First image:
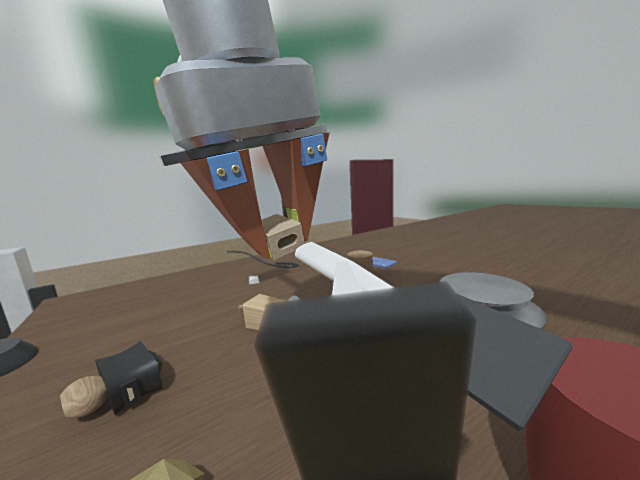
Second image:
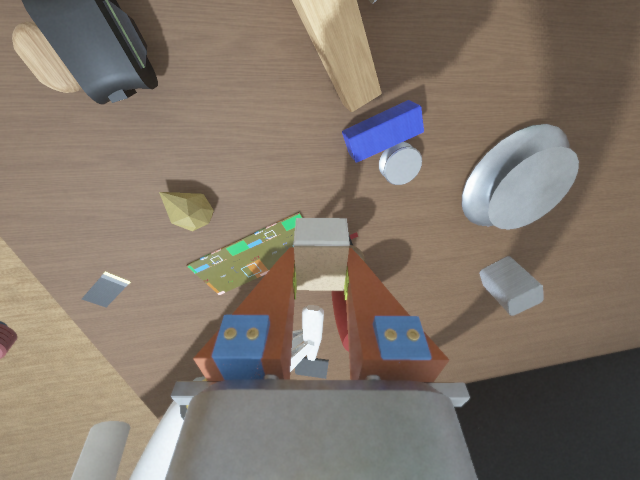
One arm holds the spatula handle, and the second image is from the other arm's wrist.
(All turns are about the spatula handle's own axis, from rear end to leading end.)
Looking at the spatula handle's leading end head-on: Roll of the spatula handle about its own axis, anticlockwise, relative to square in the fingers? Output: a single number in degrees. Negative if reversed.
-7
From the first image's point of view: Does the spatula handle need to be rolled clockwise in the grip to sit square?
yes
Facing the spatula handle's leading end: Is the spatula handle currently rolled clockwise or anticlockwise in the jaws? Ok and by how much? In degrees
clockwise, 7°
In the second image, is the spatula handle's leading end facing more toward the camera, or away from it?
toward
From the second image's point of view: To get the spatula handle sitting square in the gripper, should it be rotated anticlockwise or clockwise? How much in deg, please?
anticlockwise, 7°
